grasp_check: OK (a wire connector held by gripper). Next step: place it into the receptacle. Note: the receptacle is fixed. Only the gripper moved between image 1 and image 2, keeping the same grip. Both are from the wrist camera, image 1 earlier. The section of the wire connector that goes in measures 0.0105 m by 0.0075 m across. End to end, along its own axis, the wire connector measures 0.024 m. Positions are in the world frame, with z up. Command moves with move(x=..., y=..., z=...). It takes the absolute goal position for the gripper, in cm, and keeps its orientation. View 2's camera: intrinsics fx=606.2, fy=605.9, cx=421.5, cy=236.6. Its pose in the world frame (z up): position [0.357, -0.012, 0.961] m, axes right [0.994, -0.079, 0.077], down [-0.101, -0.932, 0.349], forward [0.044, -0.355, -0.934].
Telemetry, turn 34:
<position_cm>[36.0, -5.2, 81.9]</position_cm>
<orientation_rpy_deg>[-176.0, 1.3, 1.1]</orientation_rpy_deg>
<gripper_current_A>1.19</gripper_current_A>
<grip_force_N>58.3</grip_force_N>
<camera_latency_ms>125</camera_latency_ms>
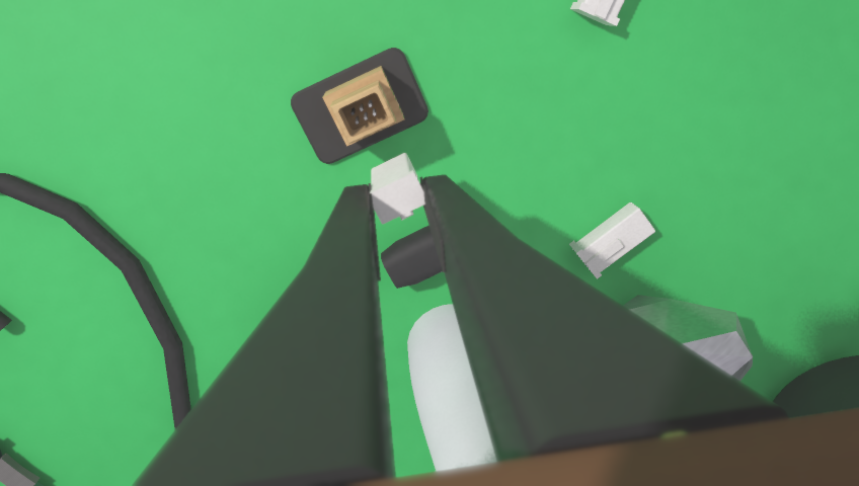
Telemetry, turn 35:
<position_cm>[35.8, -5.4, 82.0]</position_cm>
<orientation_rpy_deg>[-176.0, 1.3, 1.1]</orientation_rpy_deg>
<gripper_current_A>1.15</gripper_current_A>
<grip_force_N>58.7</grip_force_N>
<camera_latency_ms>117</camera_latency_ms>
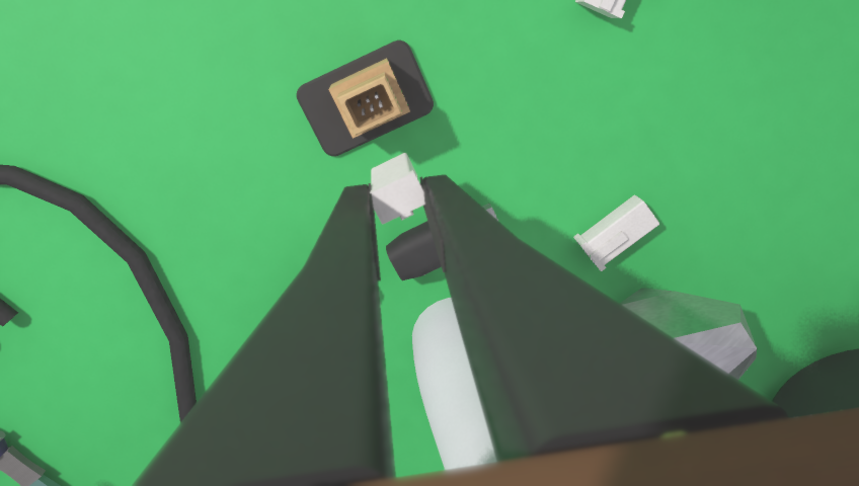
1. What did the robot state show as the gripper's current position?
[35.8, -5.4, 82.0]
